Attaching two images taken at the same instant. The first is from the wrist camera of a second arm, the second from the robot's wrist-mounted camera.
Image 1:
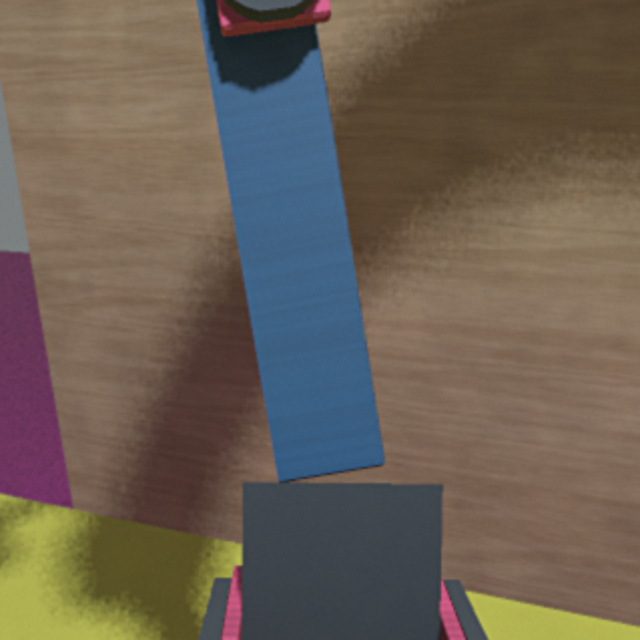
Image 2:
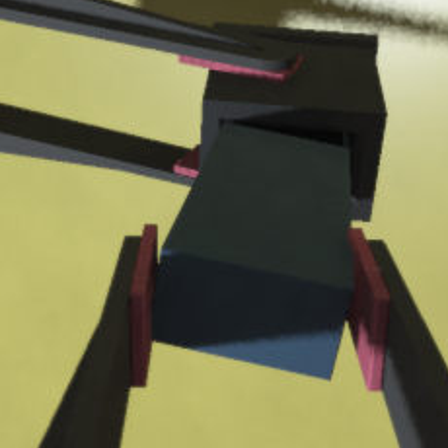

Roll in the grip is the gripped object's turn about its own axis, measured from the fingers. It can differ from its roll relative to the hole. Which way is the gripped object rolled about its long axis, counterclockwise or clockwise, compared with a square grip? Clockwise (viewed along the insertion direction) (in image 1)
clockwise
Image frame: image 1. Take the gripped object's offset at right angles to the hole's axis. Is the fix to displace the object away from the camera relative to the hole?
Yes
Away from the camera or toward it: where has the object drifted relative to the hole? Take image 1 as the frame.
Toward it
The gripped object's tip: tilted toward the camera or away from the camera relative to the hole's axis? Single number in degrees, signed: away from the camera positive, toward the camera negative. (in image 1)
4
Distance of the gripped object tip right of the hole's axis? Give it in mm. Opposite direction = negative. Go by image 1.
0.1
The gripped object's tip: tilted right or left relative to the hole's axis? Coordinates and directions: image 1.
right
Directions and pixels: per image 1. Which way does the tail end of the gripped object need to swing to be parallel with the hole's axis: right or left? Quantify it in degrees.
10 deg right
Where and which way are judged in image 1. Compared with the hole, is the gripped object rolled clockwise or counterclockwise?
clockwise
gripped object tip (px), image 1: [336, 471]
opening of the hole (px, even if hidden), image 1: [336, 487]
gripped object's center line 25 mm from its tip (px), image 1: [312, 323]
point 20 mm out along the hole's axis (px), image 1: [337, 371]
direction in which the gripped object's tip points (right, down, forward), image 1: [0.17, 0.98, 0.11]
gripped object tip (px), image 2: [279, 167]
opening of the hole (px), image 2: [289, 162]
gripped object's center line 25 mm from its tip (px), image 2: [272, 200]
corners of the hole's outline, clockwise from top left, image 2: [227, 126], [357, 136], [348, 198], [223, 188]
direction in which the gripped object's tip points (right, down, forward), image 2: [0.11, -0.34, 0.93]
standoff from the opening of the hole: 2.7 mm
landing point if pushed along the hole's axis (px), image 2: [279, 161]
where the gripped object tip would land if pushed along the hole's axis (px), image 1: [336, 487]
